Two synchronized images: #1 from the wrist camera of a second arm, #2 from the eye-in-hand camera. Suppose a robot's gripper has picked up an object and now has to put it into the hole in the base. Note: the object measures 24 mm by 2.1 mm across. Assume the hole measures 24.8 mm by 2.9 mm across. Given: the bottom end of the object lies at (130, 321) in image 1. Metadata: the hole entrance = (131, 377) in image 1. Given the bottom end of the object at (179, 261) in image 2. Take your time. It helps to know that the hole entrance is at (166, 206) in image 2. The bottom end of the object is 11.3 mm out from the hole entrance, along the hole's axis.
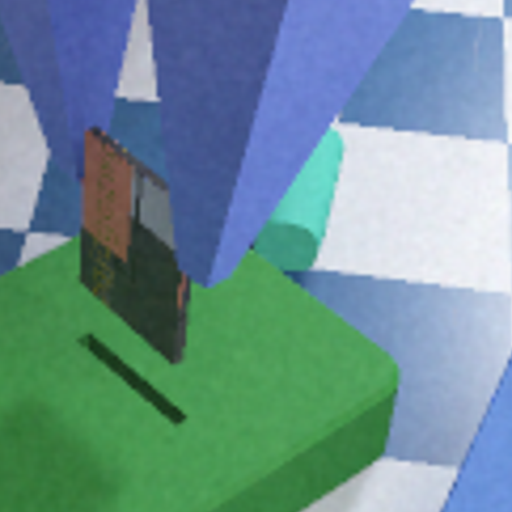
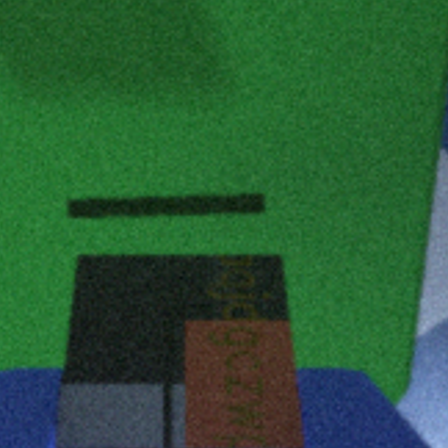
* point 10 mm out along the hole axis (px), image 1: (134, 334)
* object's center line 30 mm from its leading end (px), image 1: (140, 177)
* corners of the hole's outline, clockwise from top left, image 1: (76, 339), (89, 332), (189, 417), (175, 426)
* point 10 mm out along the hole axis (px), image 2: (165, 252)
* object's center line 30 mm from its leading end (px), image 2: (179, 439)
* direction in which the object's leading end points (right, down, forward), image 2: [0.00, -0.64, 0.77]
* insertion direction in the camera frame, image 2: [0.00, -0.64, 0.77]
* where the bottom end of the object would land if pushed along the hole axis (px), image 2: (179, 208)
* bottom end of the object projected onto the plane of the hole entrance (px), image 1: (126, 371)
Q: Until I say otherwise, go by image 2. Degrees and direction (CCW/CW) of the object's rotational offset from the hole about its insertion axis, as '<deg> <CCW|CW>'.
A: 2 CW
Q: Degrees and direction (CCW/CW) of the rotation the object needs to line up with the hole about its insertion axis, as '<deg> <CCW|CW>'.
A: 2 CCW
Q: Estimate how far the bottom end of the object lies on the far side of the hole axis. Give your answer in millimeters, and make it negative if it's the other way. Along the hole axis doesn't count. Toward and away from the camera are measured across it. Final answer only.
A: 0.3
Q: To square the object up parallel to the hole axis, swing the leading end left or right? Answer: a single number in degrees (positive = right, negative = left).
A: 0
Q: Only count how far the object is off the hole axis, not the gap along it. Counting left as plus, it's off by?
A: -1.7 mm
